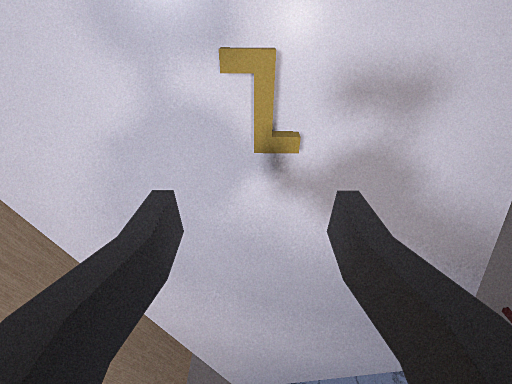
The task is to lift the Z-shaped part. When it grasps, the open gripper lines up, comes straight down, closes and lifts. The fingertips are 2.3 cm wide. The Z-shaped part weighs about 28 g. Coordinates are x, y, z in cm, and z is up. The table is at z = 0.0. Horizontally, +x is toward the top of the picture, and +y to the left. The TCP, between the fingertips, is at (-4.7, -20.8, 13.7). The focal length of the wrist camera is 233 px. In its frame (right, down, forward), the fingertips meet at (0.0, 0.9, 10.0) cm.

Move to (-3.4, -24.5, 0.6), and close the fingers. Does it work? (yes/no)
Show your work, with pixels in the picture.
Open fingertips: (260, 99) and (337, 99)
Their height above the table: 0.6 cm
Way in: a finger hits the Z-shaped part at (254, 86).
Answer: no

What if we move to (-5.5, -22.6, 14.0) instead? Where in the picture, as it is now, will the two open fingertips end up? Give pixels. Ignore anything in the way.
(222, 231) and (372, 231)

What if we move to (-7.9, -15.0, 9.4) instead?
(118, 206) and (217, 206)
